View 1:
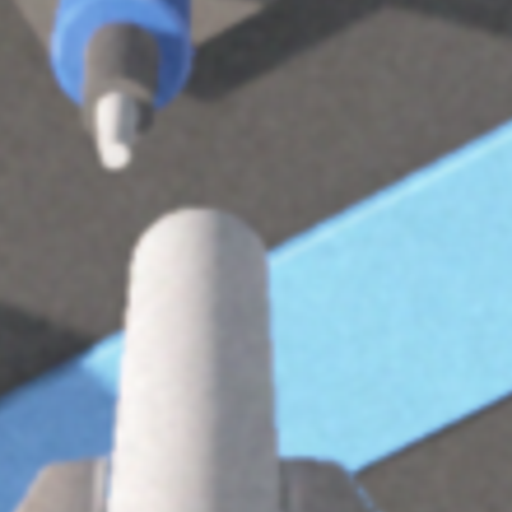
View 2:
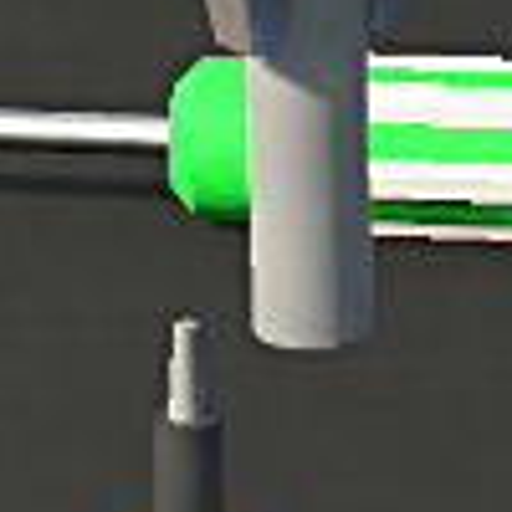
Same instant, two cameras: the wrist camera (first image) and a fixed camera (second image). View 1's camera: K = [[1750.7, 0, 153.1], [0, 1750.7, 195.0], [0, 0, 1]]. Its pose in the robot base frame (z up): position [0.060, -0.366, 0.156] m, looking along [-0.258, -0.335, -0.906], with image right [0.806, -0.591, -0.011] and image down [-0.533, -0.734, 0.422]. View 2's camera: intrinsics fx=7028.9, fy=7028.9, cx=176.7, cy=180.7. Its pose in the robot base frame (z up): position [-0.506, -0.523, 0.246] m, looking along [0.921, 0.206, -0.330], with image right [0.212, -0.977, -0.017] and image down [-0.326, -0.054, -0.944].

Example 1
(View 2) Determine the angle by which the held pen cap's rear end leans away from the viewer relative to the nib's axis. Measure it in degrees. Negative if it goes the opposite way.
-1
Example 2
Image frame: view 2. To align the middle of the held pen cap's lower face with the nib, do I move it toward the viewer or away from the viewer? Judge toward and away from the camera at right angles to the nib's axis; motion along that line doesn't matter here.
away
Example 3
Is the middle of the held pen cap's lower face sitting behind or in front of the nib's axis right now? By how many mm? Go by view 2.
2 mm in front
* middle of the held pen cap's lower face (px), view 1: [201, 268]
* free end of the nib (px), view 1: [114, 155]
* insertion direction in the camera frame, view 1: [0.01, -0.42, 0.91]
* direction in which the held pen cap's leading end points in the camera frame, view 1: [0.04, -0.42, 0.91]
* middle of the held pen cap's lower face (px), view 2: [314, 330]
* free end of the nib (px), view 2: [186, 324]
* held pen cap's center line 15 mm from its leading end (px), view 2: [309, 159]
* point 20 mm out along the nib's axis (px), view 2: [182, 96]
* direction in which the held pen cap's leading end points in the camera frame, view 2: [0.03, 0.94, 0.35]
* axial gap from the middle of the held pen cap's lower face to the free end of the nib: 0 mm
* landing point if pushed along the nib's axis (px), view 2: [314, 333]
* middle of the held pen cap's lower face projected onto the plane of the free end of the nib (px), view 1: [201, 266]
